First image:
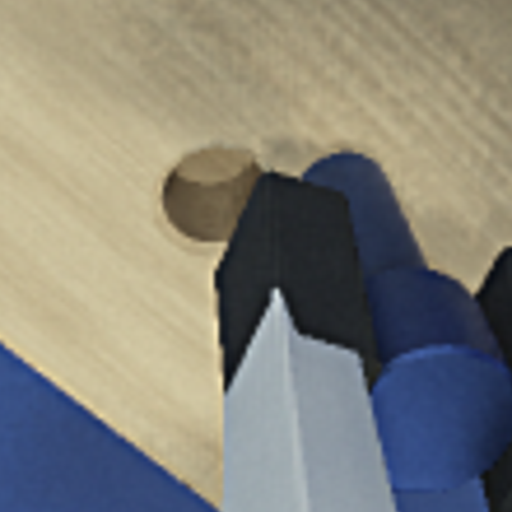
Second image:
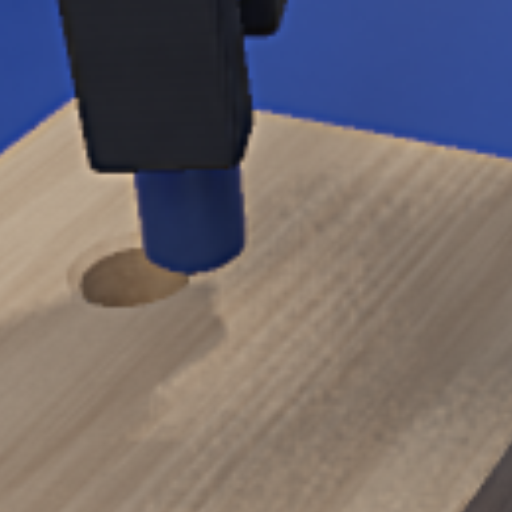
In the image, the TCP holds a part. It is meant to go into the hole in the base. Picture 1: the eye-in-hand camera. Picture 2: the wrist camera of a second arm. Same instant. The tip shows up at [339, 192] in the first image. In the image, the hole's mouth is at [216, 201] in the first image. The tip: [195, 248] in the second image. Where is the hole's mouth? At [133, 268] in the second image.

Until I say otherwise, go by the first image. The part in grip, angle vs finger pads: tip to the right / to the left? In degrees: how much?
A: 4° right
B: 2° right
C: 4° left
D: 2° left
C
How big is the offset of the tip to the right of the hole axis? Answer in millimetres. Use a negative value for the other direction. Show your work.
Tip at [339, 192], hole at [216, 201]
Gap along the axis ≈ 8.4 mm
Pushed straight in, it lands at [331, 154]
Its miss has a component of 120.9 px to the right
Scale that way ≈ 9.41 px/mm
Offset = 120.9 / 9.41 = 12.8 mm
=> 12.8
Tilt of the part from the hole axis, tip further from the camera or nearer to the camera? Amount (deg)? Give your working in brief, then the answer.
If it were straight, the part would be seen about 30° from end-on
It's seen about 30° from end-on
Its back end leans 30 - 30 = 0°
=> 0°
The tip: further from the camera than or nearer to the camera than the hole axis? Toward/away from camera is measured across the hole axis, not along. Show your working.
The first image: tip at [339, 192], hole at [216, 201]
The second image: tip at [195, 248], hole at [133, 268]
Let g be the gap along the axis, d the offset away from the first image's camera, and s the offset to the right in the first image
s ≈ 12.8 mm
In the first image it looks 0.5 mm out along the axis: 0.49 g + 0.87 d - 0.05 s = 0.5
In the second image it looks 0.8 mm out along the axis: 0.85 g - 0.13 d - 0.52 s = 0.8
Solving: g = 8.3 mm, d = -3.3 mm
=> nearer
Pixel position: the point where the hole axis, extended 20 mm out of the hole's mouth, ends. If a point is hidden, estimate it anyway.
[225, 299]
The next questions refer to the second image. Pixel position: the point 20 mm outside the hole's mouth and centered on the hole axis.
[103, 98]
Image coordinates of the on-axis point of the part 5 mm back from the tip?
[190, 206]
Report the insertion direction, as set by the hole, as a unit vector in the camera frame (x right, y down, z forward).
[0.09, 0.85, 0.51]
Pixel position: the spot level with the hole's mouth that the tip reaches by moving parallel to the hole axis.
[206, 319]
